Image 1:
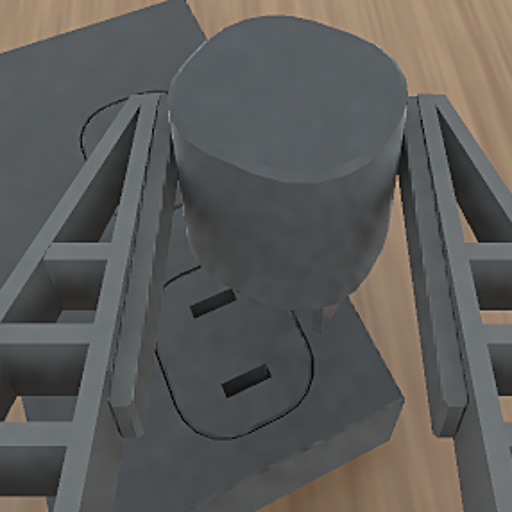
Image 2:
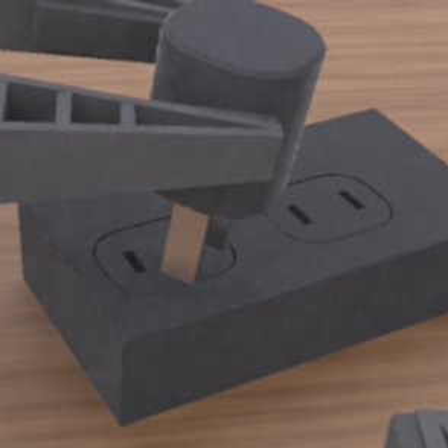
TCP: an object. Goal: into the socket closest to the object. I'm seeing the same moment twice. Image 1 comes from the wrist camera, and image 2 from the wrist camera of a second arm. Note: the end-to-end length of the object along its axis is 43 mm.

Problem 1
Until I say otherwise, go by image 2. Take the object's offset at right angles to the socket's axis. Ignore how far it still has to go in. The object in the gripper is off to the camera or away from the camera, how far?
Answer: To the camera, 8 mm.
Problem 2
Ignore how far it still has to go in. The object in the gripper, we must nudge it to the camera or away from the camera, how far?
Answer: Away from the camera, 8 mm.
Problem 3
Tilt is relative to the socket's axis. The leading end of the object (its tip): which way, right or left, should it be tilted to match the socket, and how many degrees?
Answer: Right, 7°
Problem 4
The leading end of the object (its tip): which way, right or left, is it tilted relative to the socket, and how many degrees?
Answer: Left, 7°
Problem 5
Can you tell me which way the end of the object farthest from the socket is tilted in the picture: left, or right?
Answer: Right
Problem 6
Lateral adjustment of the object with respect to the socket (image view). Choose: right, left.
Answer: Left
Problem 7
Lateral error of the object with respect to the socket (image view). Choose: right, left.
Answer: Right
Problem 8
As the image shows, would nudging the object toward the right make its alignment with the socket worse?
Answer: Yes
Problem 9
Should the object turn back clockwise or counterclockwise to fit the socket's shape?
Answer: clockwise
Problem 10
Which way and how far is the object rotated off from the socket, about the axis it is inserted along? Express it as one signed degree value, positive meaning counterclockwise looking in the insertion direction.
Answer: +36°
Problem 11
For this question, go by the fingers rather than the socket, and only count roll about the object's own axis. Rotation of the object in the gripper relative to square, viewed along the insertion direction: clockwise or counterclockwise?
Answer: Clockwise
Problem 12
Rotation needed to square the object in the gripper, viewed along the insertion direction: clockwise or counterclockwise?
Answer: Counterclockwise
